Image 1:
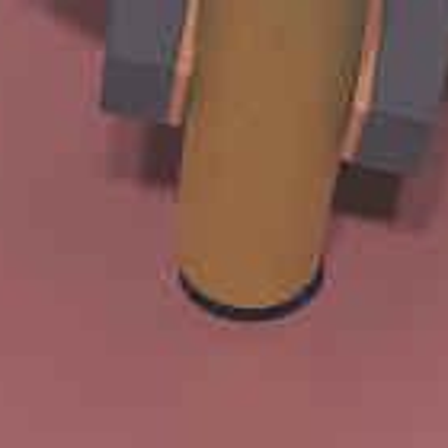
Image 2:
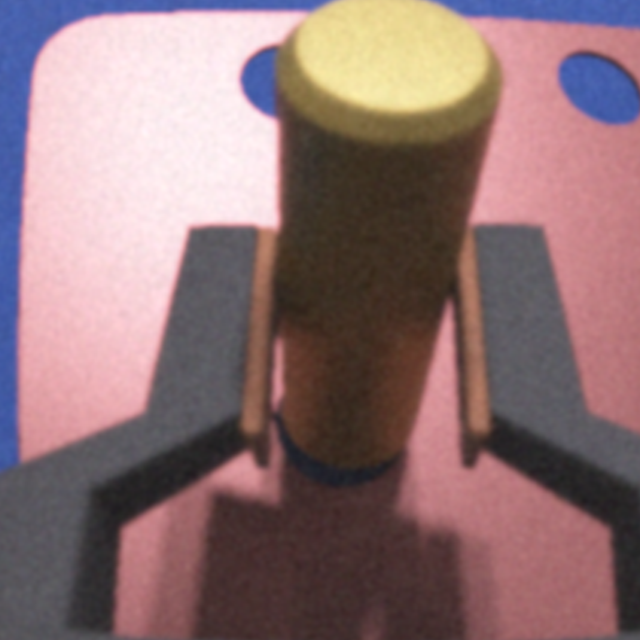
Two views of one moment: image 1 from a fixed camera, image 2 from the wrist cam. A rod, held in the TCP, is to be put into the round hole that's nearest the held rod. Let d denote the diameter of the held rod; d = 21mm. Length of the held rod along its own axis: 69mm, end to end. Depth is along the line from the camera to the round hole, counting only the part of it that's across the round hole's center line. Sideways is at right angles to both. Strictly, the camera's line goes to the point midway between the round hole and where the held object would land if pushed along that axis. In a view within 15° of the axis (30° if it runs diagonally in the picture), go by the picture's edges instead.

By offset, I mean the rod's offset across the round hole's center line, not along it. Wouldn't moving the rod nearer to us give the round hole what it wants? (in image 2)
Yes
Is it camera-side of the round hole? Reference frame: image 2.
No.
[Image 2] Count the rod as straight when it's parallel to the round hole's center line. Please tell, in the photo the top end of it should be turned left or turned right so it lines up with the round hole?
right
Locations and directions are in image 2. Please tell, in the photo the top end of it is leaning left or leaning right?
left
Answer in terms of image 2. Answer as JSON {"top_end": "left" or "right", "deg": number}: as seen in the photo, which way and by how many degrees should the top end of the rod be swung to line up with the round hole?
{"top_end": "right", "deg": 10.6}
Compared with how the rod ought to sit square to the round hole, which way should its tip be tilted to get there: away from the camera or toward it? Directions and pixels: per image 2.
Away from the camera
